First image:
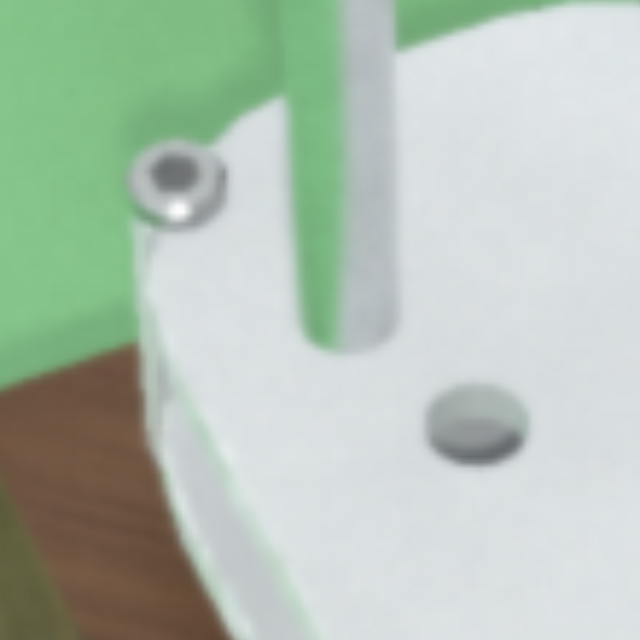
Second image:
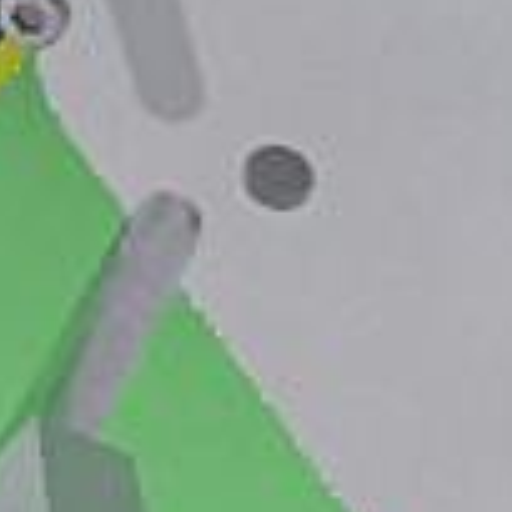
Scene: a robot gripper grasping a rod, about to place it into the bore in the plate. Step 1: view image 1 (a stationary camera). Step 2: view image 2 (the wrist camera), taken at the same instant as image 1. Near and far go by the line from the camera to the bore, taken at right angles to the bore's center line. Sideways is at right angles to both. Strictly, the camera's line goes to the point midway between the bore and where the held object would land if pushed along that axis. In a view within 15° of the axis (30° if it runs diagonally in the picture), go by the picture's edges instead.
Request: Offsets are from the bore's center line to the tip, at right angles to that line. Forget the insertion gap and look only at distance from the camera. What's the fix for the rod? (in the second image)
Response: Move it toward the camera.
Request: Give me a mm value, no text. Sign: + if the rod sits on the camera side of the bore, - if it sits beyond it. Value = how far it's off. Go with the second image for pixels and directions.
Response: -3.6
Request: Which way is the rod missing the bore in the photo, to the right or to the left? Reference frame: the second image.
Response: It's missing it to the left.
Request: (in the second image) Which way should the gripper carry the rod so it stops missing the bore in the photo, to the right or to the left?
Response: It should carry it to the right.
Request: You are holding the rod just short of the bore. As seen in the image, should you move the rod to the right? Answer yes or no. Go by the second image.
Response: Yes
